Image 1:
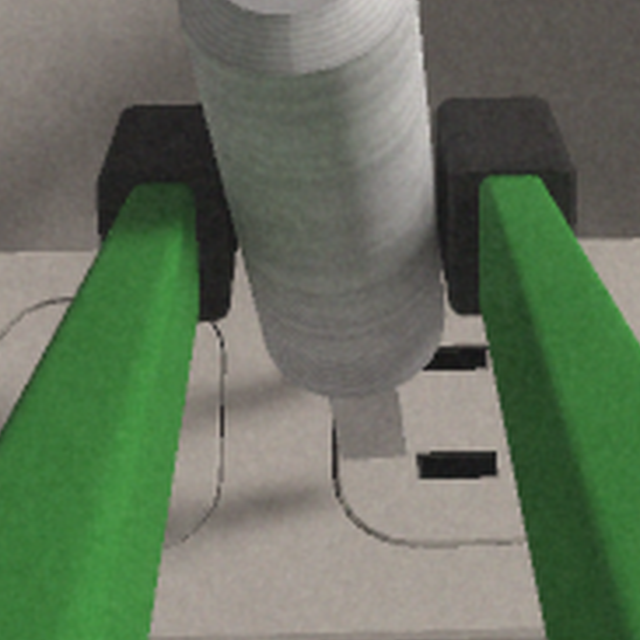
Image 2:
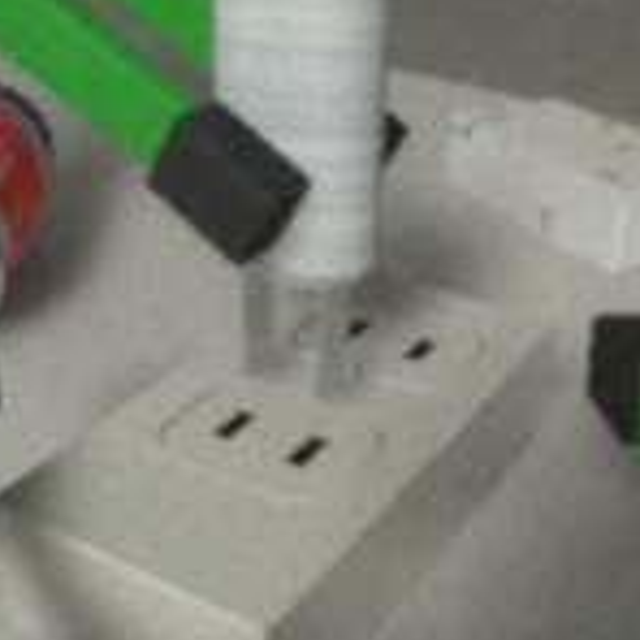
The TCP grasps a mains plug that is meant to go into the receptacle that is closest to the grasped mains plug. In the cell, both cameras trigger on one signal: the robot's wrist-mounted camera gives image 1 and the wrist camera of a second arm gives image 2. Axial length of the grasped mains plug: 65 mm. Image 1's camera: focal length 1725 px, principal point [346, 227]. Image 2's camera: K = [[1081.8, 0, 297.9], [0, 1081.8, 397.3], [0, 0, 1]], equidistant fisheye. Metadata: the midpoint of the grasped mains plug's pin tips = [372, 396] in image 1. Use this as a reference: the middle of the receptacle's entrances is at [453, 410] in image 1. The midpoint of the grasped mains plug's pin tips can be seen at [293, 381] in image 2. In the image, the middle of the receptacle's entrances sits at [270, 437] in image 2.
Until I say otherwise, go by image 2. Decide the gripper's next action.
Tilt the mains plug's back end 6 degrees toward the viewer, pivoting on its leading end. Shift the mains plug 3 mm to the left and 8 mm toward the viewer. Then push it straight in.

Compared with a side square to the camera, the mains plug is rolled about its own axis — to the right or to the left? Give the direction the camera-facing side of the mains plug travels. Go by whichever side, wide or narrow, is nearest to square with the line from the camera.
left
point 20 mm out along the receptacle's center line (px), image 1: [461, 293]
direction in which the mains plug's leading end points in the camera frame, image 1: [0.10, 0.58, 0.81]
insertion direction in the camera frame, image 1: [0.01, 0.62, 0.78]
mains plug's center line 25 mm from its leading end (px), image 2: [296, 220]
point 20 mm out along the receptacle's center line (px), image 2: [268, 315]
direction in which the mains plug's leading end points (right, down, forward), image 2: [-0.02, 0.90, 0.44]
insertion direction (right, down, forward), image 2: [0.00, 0.85, 0.52]
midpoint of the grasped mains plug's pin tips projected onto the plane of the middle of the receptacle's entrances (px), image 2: [293, 410]
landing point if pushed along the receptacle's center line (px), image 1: [372, 422]
